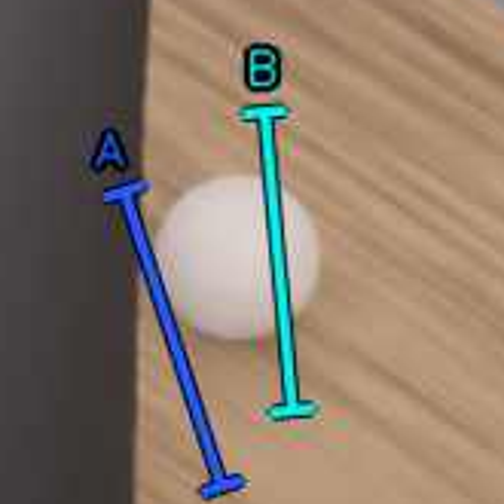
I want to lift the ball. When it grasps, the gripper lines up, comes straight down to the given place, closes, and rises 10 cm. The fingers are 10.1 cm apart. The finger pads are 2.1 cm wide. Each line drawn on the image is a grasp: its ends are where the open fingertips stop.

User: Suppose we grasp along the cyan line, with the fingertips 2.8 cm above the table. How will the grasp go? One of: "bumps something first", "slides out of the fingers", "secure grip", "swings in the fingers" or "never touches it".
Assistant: secure grip
